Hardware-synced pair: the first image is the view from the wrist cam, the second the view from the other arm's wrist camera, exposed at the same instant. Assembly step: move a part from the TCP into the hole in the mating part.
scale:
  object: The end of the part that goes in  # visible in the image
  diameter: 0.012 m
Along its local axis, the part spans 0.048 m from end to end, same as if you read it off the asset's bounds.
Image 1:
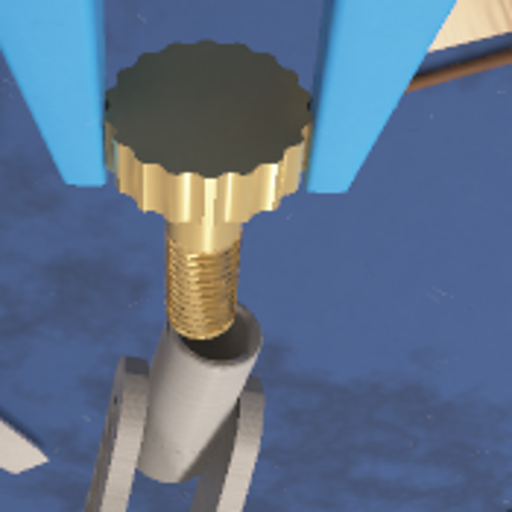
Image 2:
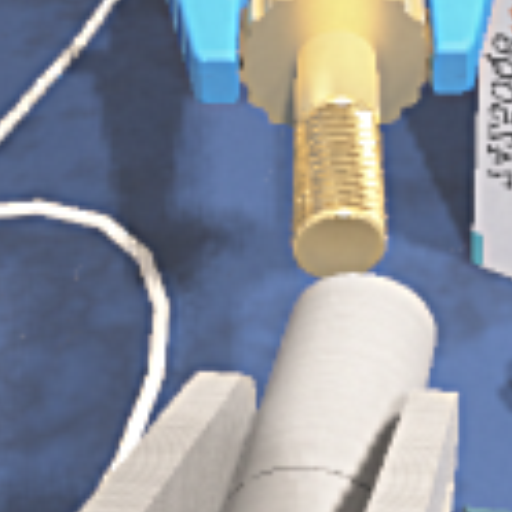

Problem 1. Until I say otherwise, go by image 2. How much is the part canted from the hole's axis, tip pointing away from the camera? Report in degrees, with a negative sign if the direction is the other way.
0
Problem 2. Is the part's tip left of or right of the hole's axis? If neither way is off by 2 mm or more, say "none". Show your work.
Tip at [339, 248], hole at [363, 328]
Gap along the axis ≈ 8.7 mm
Pushed straight in, it lands at [324, 297]
Its miss has a component of 46.4 px left
Scale that way ≈ 8.38 px/mm
Offset = 46.4 / 8.38 = 5.5 mm
Final answer: left
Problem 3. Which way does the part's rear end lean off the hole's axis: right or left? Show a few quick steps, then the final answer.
Tip at [339, 248]
30 mm back along its center line: [337, 99]
If it were straight, that would be at [382, 108]
The difference has a component of 46.1 px left
At about 6.98 px/mm, that's 46.1 / 6.98 = 6.6 mm
Its rear end leans asin(6.6 / 30) = 13° that way, so its tip points right
Final answer: left
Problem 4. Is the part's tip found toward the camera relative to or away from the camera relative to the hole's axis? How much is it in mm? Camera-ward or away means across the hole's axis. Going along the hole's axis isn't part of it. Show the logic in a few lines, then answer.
Image 2: tip at [339, 248], hole at [363, 328]
Image 1: tip at [200, 312], hole at [215, 328]
Let g be the gap along the axis, d the offset away from image 2's camera, and s the offset to the right in image 2
s ≈ -5.5 mm
In image 2 it looks 8.5 mm out along the axis: 0.71 g - 0.71 d - 0.02 s = 8.5
In image 1 it looks 1.6 mm out along the axis: 0.66 g + 0.66 d + 0.36 s = 1.6
Solving: g = 8.6 mm, d = -3.2 mm
Final answer: toward, 3.2 mm
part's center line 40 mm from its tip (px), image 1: [206, 146]
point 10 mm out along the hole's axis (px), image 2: [378, 270]
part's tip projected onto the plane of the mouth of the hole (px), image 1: [189, 343]
